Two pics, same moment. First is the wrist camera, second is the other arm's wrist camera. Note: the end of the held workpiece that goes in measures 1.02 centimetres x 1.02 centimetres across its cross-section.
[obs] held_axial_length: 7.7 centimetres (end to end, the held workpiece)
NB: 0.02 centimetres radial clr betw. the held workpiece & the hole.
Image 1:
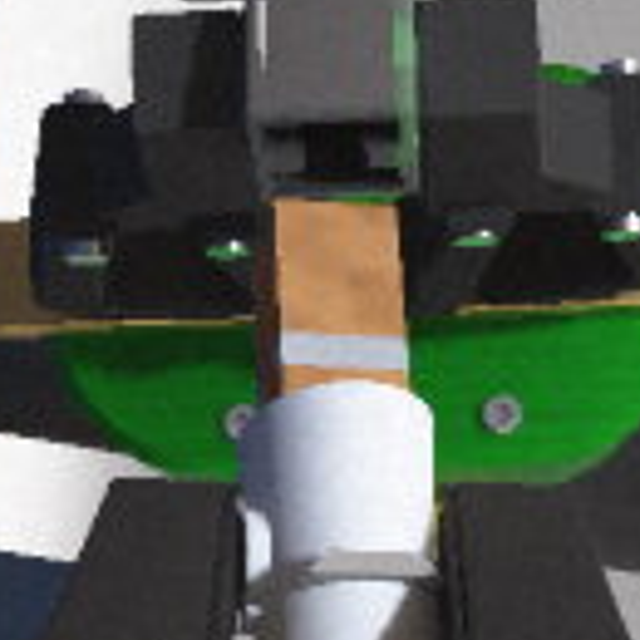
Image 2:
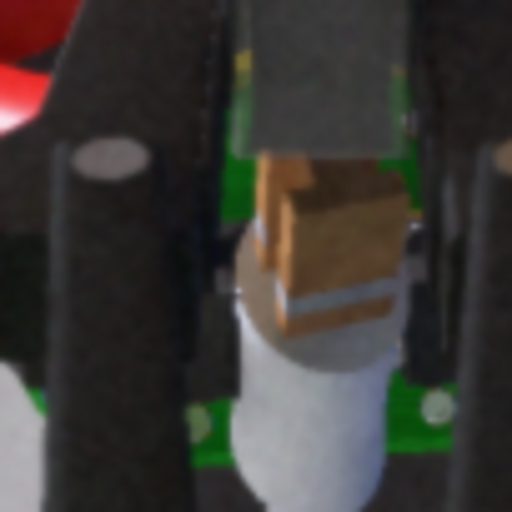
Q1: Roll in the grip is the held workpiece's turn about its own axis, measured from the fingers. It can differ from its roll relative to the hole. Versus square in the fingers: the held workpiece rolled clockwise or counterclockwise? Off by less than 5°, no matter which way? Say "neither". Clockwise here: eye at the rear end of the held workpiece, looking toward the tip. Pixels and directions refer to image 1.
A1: clockwise
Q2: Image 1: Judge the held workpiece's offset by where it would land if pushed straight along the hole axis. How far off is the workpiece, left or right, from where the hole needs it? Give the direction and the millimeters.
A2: 1 mm left
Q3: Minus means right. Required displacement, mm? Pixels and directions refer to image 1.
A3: -1 mm
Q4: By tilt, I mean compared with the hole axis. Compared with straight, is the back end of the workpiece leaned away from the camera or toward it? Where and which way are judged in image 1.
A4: Toward the camera
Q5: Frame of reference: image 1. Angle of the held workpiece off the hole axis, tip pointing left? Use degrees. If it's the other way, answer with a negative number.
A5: +3
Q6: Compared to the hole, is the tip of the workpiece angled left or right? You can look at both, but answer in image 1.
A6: Left.
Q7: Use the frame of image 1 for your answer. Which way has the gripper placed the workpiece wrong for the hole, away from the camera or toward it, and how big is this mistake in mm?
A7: Away from the camera, 1 mm.
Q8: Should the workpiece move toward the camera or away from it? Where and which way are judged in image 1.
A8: toward
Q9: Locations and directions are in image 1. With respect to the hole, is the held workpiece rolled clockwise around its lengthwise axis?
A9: yes
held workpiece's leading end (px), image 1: x=321, y=235
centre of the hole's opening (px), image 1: x=333, y=159
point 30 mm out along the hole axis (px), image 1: x=336, y=492
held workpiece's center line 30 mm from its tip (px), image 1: x=341, y=563
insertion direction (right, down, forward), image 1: [0.00, -0.96, 0.27]
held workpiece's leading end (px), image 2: x=334, y=159
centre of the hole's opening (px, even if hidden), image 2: x=321, y=97
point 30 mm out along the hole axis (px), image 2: x=321, y=313
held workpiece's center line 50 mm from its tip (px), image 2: x=307, y=437
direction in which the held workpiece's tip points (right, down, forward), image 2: [0.05, -0.63, -0.78]
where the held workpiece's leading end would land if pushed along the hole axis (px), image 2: x=334, y=107
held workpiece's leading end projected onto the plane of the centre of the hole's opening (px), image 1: x=321, y=166
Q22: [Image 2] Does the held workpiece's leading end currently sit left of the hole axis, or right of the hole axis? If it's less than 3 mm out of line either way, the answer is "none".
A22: none
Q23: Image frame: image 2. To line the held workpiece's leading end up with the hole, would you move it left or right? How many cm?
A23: left, 0.1 cm
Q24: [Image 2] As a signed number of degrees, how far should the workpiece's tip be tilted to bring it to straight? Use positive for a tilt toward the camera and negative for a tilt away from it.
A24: -5°
